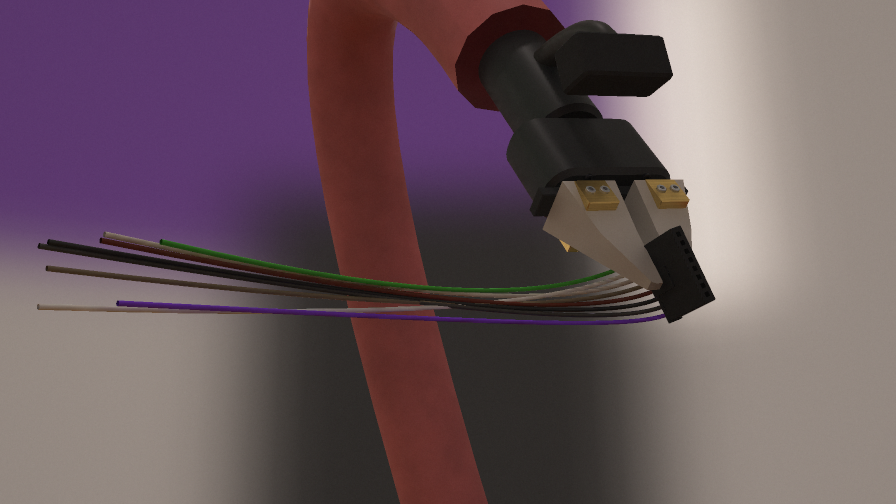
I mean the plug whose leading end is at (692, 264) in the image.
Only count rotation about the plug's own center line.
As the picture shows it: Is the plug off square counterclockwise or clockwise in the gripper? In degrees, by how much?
counterclockwise, 14°
